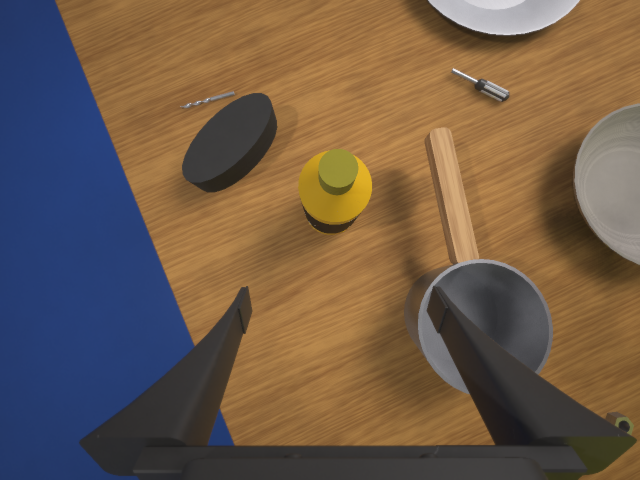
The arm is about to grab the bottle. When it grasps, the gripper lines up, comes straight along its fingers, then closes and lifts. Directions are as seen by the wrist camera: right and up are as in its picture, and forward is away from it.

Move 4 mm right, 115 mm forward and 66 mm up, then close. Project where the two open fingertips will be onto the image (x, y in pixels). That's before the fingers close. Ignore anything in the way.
(286, 202) and (383, 201)

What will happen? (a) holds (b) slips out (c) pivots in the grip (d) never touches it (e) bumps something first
a

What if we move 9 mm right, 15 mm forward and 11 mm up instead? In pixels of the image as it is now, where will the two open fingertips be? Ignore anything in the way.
(272, 273) and (434, 273)

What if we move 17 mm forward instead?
(258, 292) and (417, 291)

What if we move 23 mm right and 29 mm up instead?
(295, 242) and (474, 241)

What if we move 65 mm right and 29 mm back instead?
(392, 315) and (621, 314)
